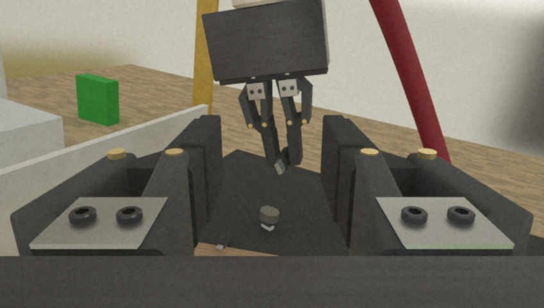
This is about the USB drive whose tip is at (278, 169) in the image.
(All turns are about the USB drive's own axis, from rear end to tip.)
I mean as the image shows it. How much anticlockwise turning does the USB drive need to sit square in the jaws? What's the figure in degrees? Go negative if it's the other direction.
-18
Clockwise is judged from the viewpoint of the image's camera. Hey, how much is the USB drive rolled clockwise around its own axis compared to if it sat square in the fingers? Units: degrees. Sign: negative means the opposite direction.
-18
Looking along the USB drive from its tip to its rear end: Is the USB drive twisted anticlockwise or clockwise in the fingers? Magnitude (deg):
18° anticlockwise
